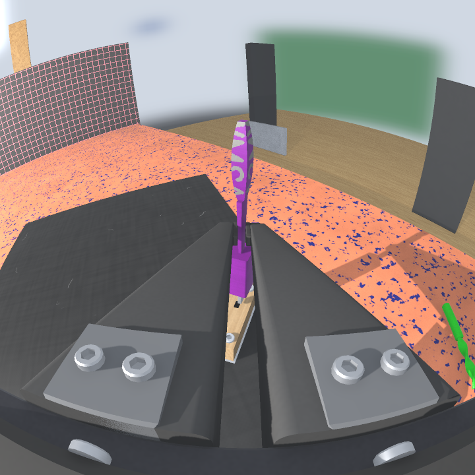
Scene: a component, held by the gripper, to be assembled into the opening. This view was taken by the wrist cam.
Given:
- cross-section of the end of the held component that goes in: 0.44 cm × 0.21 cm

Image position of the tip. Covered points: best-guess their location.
(240, 301)
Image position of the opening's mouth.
(237, 304)
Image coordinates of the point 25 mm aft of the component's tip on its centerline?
(241, 270)
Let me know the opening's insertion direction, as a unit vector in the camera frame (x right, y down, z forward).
[-0.01, 0.80, 0.61]
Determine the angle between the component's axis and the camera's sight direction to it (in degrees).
39 degrees
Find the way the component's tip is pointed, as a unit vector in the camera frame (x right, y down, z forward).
[0.00, 0.79, 0.61]
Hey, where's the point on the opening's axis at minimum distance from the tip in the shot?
(237, 302)
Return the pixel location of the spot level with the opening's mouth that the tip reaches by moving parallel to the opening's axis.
(240, 302)
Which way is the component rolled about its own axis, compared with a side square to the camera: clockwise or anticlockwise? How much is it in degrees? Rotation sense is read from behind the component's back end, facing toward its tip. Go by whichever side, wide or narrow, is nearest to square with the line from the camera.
Unclear from this view: probably between 51 degrees clockwise and 11 degrees clockwise. I'd look again from closer, or from another side.
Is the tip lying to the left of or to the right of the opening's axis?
Right
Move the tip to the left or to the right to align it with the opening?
Left
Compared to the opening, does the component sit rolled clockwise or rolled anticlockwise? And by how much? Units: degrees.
Can't tell exactly from this view: probably between 38 degrees clockwise and 2 degrees anticlockwise. A closer look or another angle would help.
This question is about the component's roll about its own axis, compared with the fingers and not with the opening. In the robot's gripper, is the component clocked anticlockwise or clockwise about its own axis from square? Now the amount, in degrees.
Can't tell exactly from this view: probably between 38 degrees clockwise and 2 degrees anticlockwise. A closer look or another angle would help.
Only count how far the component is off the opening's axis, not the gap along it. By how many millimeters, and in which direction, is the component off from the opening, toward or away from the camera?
1 mm away from the camera
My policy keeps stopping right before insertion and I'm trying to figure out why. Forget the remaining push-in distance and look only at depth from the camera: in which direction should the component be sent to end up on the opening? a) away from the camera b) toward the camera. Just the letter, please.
b
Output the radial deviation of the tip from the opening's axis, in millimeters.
2 mm
